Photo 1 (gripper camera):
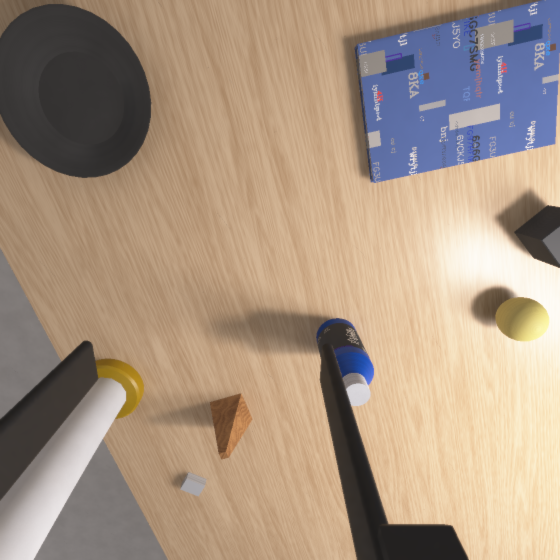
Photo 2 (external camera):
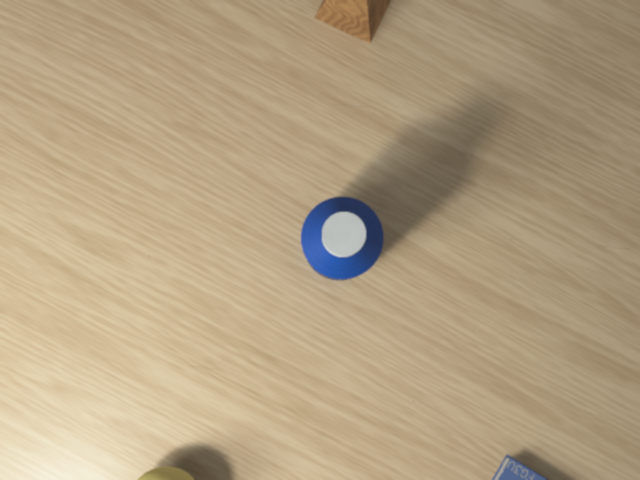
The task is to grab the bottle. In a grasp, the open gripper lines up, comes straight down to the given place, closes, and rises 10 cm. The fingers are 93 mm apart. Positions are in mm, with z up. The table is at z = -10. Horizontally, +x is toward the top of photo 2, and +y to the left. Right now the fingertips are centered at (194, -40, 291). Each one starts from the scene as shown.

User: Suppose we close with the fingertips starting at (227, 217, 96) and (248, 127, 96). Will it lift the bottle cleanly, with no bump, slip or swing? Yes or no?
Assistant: No

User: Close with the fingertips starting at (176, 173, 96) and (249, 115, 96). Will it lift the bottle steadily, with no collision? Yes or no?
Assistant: Yes

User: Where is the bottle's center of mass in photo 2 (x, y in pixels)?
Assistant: (340, 240)

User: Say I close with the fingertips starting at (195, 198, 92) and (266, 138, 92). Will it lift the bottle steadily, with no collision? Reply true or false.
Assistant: false

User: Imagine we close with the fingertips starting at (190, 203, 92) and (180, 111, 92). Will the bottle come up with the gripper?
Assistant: No.

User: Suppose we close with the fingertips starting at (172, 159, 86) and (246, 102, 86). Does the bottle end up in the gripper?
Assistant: No

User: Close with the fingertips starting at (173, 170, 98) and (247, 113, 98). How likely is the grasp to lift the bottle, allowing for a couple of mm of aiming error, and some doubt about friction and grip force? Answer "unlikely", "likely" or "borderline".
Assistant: likely

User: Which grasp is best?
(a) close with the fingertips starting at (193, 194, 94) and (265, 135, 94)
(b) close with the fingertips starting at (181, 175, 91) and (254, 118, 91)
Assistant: (b)

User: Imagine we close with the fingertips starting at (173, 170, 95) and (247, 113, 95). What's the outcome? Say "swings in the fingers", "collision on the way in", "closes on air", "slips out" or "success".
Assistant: success

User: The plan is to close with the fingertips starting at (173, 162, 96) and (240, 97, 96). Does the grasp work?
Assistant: No
